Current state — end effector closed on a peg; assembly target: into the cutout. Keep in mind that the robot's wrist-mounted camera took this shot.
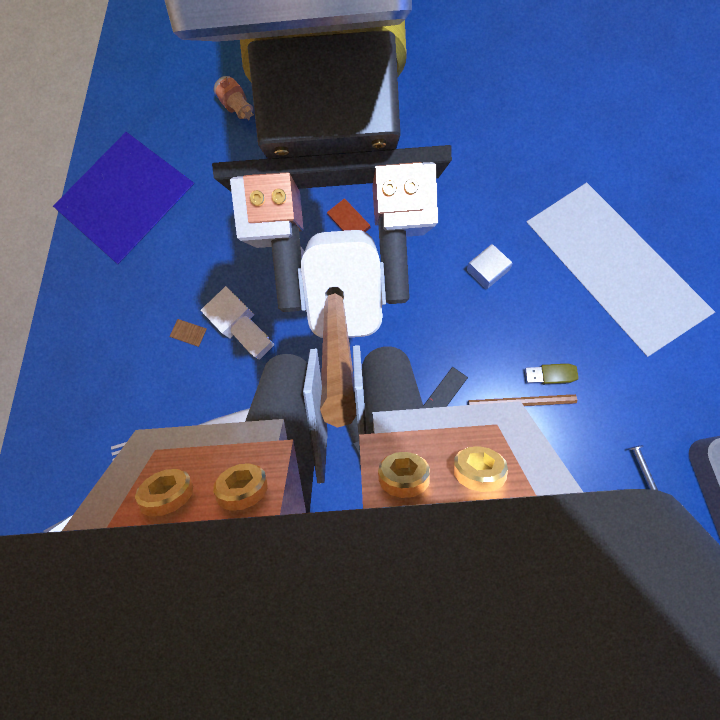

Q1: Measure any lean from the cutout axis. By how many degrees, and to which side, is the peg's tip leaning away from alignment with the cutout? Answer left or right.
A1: 2 degrees, left

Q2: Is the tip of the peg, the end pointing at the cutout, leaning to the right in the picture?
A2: No

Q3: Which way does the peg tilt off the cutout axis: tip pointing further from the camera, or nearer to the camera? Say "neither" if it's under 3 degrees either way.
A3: Further
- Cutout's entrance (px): [334, 296]
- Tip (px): [334, 303]
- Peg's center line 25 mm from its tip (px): [335, 323]
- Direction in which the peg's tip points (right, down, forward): [-0.07, -0.39, 0.92]
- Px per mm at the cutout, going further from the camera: 2.4
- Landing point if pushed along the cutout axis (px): [334, 294]
